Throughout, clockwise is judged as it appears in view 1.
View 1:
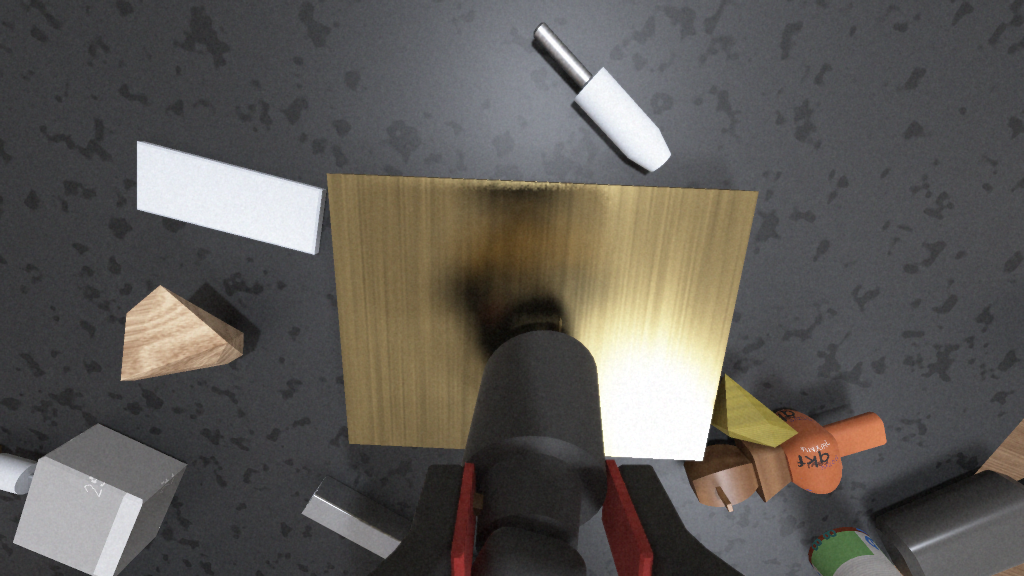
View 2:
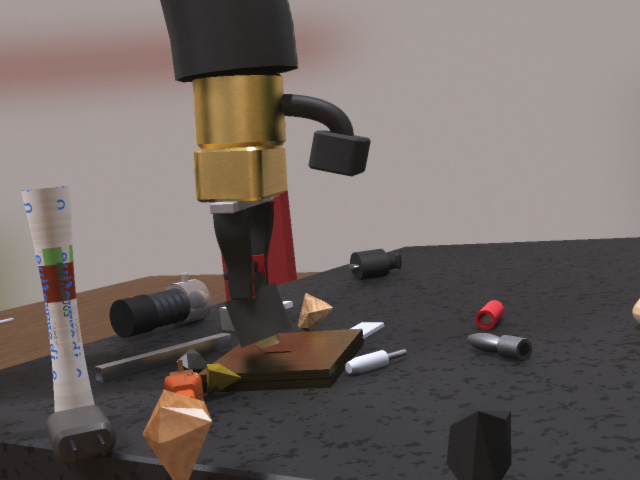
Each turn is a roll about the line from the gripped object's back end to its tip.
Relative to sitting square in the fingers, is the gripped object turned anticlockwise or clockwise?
Clockwise
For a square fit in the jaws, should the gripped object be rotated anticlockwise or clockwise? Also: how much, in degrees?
Anticlockwise, 17°
